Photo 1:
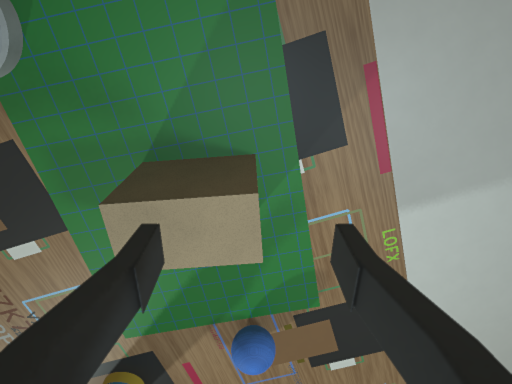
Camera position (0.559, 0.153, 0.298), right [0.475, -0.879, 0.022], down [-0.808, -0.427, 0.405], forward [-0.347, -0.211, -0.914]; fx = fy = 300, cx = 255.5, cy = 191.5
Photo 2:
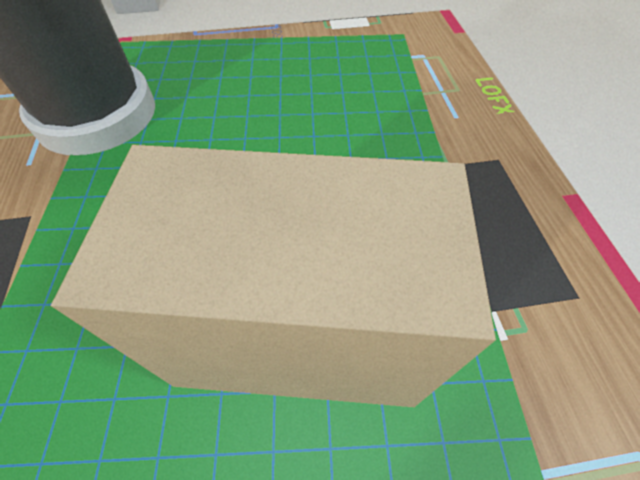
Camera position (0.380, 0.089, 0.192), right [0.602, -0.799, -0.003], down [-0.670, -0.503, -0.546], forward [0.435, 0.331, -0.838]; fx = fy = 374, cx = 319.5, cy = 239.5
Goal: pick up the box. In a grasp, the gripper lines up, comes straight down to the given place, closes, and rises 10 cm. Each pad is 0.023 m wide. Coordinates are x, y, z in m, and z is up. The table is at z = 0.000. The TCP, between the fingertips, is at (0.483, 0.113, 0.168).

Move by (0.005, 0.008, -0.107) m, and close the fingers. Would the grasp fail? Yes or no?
Yes

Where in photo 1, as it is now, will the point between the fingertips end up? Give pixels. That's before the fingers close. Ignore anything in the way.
(243, 162)

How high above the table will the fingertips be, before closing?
0.061 m

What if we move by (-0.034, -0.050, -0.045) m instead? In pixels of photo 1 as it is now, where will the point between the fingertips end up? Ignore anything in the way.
(287, 271)

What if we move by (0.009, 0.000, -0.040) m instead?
(254, 196)

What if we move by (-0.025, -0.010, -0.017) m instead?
(243, 265)

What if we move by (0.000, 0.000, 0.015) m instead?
(248, 262)
